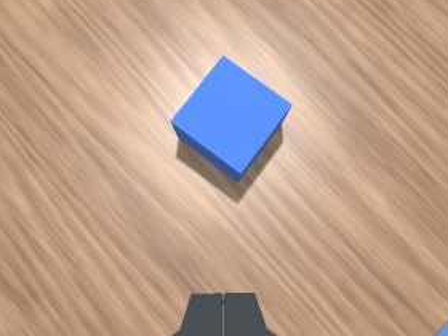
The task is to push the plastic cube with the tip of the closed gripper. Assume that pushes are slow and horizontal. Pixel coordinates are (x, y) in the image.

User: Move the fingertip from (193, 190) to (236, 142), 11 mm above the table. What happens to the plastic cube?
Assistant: It slides, and turns counterclockwise by about 30° (seen from above).
